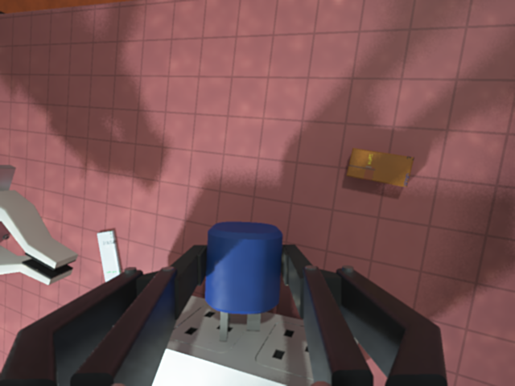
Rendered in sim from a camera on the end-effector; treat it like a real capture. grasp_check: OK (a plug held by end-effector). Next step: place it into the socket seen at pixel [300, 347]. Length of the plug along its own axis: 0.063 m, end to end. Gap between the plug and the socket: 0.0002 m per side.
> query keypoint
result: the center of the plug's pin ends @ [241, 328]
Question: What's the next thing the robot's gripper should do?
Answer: Roll the plug 21 deg clockwise, as seen from its back end. Move the plug 35 mm to the right and 12 mm nearer to the camera. Then slide it straight in.
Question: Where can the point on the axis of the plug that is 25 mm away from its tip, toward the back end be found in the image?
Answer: [242, 288]
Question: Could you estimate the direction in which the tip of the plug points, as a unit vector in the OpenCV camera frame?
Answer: [-0.05, 1.00, 0.06]
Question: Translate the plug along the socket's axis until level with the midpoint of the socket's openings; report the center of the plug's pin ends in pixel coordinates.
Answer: [240, 330]
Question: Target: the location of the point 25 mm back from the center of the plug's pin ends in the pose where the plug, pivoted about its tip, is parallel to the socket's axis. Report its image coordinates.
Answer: [242, 288]
